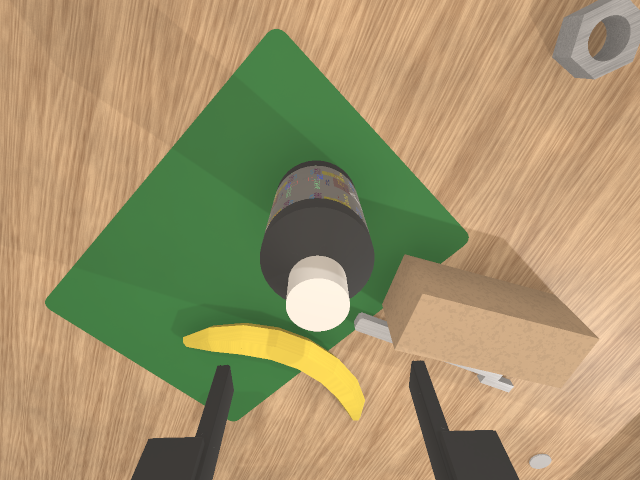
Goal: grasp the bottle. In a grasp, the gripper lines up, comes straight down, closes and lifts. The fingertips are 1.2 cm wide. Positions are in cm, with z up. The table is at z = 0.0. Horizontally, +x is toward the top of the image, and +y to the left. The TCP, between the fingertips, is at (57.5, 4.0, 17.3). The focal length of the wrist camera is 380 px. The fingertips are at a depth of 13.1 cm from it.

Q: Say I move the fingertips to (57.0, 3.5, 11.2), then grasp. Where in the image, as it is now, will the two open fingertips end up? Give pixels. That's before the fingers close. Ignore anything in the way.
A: (268, 289) and (391, 286)

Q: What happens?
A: It's held firmly, and lifts cleanly.

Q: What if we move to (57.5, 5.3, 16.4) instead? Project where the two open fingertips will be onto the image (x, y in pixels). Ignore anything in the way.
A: (203, 357) and (369, 353)

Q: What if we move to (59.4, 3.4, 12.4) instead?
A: (264, 258) and (403, 255)
